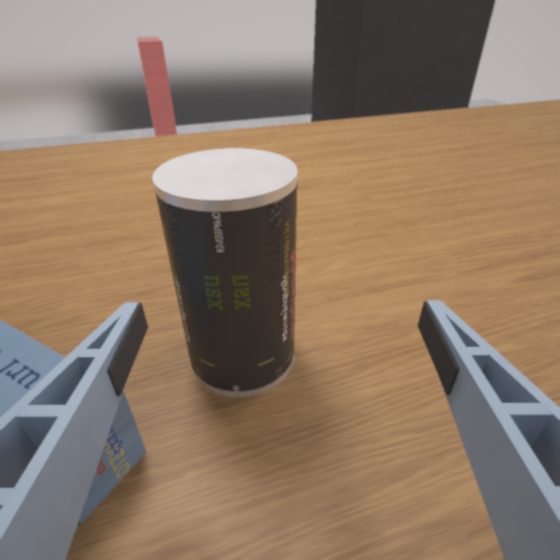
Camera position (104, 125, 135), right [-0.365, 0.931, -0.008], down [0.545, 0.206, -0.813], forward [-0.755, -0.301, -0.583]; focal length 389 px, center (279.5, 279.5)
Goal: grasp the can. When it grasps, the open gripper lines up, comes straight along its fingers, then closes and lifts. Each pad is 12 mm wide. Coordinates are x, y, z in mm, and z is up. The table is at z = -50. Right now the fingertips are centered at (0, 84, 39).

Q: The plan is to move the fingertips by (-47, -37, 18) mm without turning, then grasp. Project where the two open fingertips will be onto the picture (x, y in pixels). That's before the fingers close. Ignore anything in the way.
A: (134, 207) and (354, 205)

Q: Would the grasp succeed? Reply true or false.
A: true
